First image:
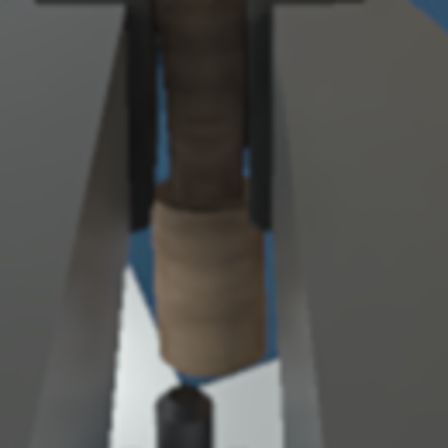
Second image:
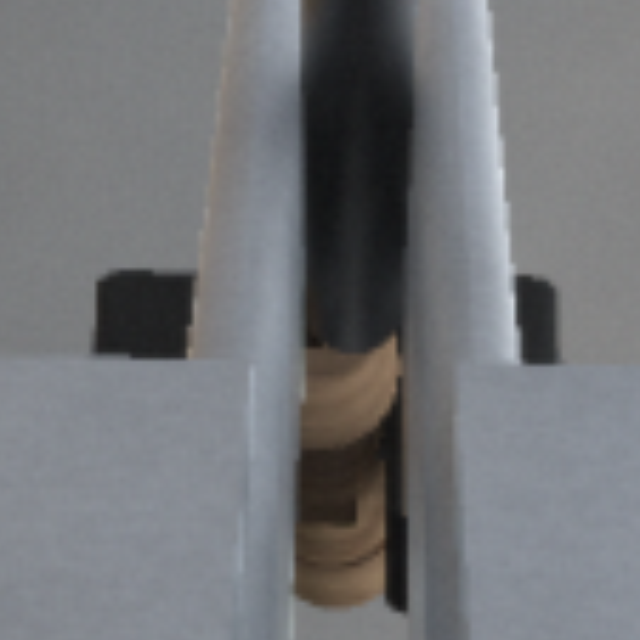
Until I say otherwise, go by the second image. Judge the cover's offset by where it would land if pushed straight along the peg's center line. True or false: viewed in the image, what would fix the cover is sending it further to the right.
True
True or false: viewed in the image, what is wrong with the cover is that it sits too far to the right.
False
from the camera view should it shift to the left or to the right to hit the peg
to the right
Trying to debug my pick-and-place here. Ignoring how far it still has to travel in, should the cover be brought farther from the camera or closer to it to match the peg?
Closer
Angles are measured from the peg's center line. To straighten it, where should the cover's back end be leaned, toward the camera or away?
It should be leaned toward the camera.
